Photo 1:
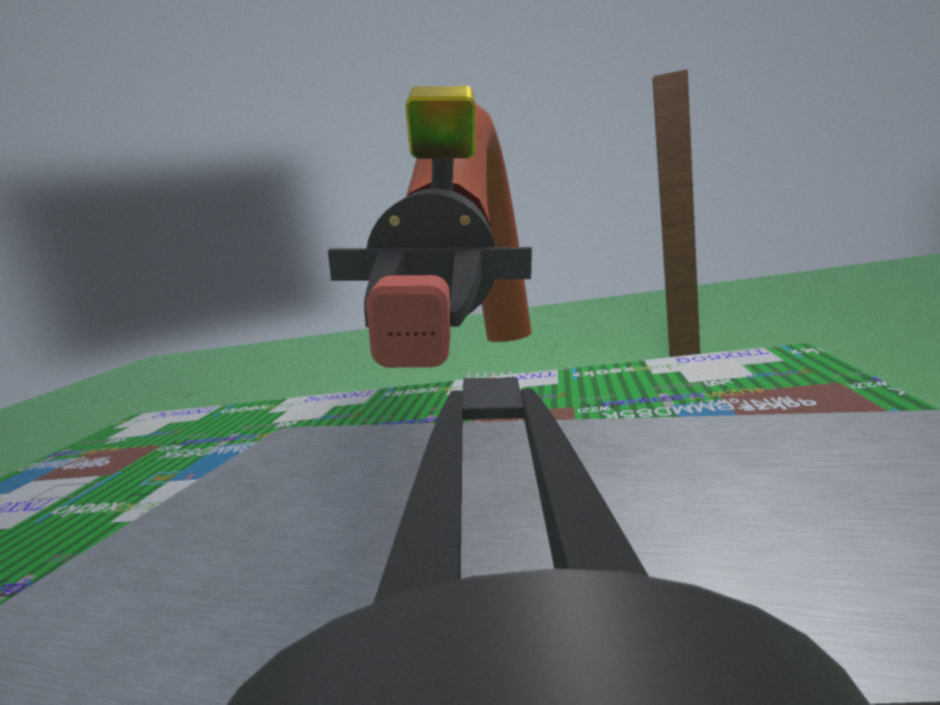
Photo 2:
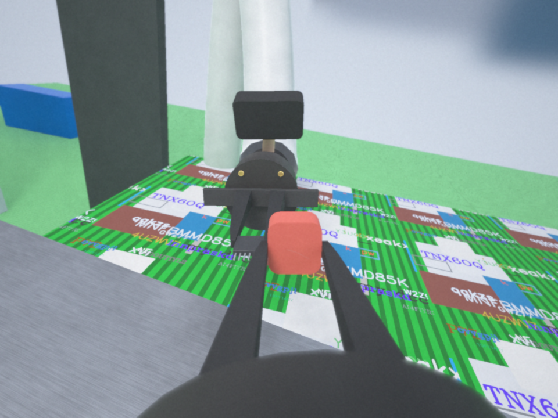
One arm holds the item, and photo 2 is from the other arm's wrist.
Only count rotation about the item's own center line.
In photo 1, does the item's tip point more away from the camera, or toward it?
away

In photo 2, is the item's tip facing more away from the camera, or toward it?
toward
